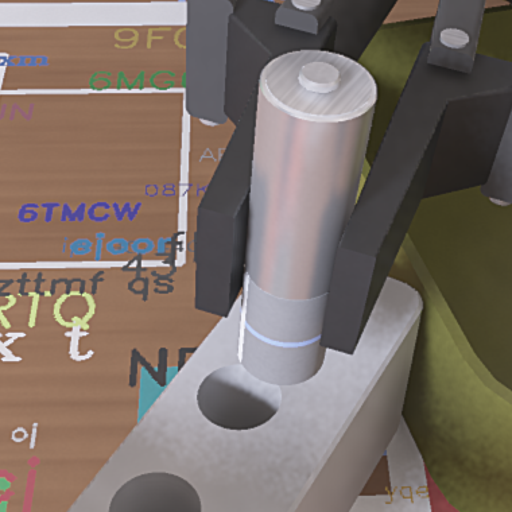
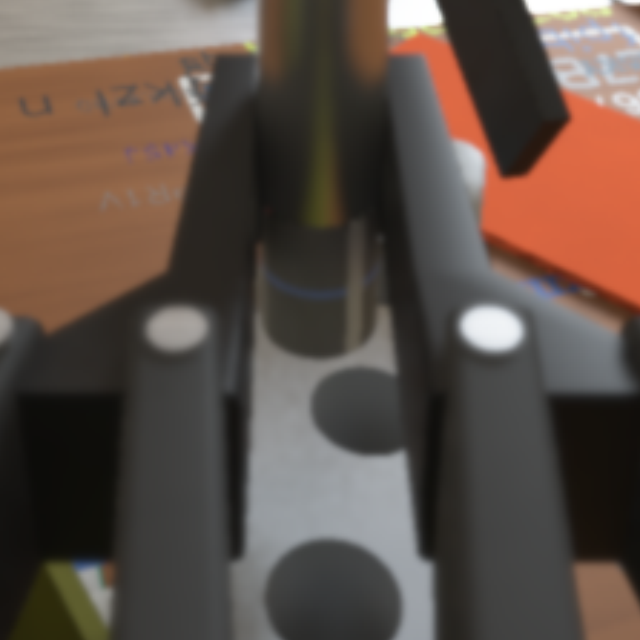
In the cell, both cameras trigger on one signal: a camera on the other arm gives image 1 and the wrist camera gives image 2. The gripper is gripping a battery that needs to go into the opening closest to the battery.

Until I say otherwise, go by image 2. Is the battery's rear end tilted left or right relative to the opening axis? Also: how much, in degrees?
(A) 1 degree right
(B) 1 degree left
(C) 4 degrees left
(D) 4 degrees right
C

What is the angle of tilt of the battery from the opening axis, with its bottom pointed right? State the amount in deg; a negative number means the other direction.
4

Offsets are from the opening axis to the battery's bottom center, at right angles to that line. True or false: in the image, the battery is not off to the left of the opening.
False

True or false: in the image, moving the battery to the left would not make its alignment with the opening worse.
False

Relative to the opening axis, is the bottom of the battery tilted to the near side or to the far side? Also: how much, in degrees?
far side, 1 degree

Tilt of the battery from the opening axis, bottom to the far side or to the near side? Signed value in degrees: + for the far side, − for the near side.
1

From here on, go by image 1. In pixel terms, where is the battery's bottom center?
(280, 352)

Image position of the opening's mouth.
(239, 396)

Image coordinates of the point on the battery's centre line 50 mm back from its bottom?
(319, 82)

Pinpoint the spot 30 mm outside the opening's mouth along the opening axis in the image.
(235, 271)

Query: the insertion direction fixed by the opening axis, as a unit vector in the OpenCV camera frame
[-0.01, 0.60, 0.80]

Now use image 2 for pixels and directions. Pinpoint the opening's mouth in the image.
(367, 409)

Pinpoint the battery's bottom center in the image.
(318, 319)

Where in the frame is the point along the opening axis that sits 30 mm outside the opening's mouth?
(394, 222)

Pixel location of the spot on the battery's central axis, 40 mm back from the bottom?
(322, 33)

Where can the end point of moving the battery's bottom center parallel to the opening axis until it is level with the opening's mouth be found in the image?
(309, 405)

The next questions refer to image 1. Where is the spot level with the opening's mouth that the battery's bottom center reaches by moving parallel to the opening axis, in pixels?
(279, 407)

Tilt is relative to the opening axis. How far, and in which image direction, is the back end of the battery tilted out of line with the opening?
4° to the right

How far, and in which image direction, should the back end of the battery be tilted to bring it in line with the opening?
4° to the left
